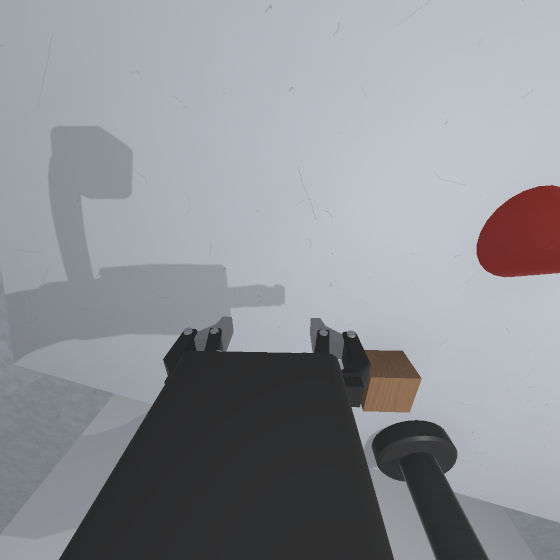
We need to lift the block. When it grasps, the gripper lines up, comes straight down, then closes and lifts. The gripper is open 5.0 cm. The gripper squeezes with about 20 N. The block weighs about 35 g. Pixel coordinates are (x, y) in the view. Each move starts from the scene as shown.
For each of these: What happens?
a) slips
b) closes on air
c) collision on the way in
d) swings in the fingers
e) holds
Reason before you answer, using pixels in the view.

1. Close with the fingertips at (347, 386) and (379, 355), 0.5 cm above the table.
Way in: a finger hits the block at (396, 381).
Answer: c

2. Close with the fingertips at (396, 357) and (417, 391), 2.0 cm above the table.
Way in: clear.
The fingers overlap it by 1.3 cm from their tips.
They meet a corner or a slope.
That's too steep for friction to hold.
Answer: a

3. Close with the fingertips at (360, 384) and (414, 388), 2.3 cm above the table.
Way in: clear.
The fingers overlap it by 1.0 cm from their tips.
Width at the pads: 4.2 cm
Once gripped, the pads press on it head-on.
Weight: about 35 g
Center of mass: (383, 380), 0.1 cm horizontally from the middle of where it's gripped
The pads can hold that.
Answer: e
